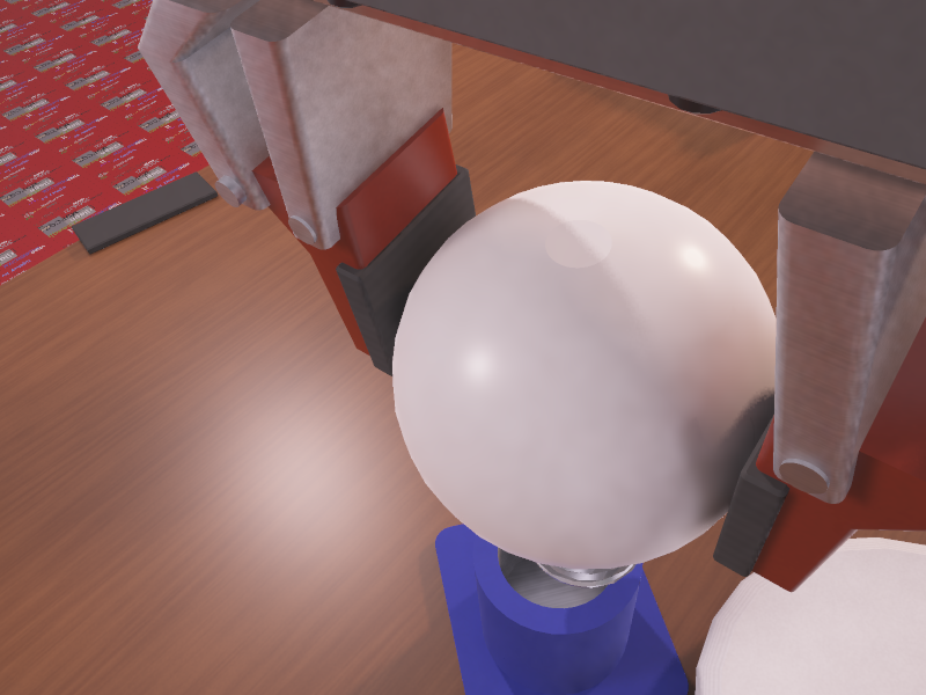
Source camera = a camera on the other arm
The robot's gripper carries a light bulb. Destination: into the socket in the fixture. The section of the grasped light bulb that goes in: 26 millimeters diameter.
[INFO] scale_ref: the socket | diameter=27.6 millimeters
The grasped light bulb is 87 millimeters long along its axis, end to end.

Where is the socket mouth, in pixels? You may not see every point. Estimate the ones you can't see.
[556, 551]

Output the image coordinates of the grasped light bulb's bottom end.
[584, 530]

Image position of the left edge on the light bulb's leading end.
[528, 526]

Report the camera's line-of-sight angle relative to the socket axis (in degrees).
28.0

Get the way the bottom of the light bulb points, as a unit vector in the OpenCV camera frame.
[0.13, 0.59, 0.80]

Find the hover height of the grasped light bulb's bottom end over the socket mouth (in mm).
17

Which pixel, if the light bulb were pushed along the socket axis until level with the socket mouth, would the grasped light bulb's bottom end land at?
[581, 567]

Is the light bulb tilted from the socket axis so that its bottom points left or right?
Right

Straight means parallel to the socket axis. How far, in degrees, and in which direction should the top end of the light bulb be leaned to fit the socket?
2.6° to the right

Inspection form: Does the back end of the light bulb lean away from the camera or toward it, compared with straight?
The back end leans 6.8° toward the camera.

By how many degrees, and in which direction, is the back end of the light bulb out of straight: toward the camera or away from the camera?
6.8°, toward the camera

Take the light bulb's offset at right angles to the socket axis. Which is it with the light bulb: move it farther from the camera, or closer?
Move it farther from the camera, 3 mm.

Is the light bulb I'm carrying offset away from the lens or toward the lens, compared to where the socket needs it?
It's offset toward the lens.

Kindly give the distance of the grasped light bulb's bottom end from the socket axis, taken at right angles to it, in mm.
7
